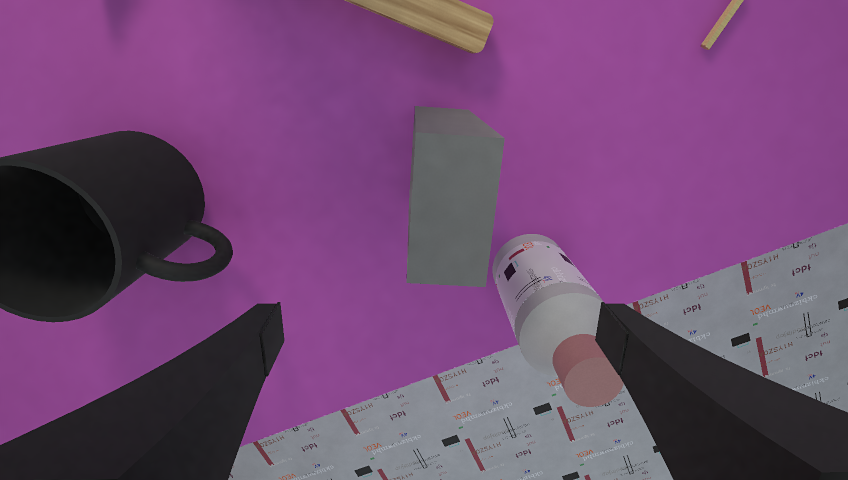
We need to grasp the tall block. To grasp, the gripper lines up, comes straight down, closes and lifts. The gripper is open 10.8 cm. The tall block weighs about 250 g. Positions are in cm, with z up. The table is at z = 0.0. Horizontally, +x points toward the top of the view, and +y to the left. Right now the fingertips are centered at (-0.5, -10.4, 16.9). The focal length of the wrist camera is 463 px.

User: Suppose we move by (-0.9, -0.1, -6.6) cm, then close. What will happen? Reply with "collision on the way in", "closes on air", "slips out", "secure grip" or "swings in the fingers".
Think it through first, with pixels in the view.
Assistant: Open fingertips: (322, 267) and (545, 268)
Their height above the table: 10.3 cm
Way in: clear.
The fingers overlap it by 2.3 cm from their tips.
Width at the pads: 3.5 cm
Once gripped, the pads press on it head-on.
Weight: about 250 g
Center of mass: (443, 179), 3.1 cm horizontally from the middle of where it's gripped
The pads can hold that.
Answer: secure grip

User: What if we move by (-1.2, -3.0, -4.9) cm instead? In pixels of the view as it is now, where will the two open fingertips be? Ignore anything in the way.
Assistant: (381, 286) and (618, 287)

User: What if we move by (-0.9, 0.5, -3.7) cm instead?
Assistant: (295, 295) and (550, 295)

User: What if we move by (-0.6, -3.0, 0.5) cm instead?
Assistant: (370, 345) and (688, 344)

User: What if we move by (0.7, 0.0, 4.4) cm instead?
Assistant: (233, 389) and (665, 387)

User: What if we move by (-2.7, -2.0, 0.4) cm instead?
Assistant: (344, 393) and (646, 391)

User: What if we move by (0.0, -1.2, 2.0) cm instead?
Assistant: (304, 355) and (660, 354)

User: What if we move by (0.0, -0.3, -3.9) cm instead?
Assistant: (314, 273) and (570, 273)

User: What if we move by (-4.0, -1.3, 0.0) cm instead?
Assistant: (328, 415) and (617, 413)
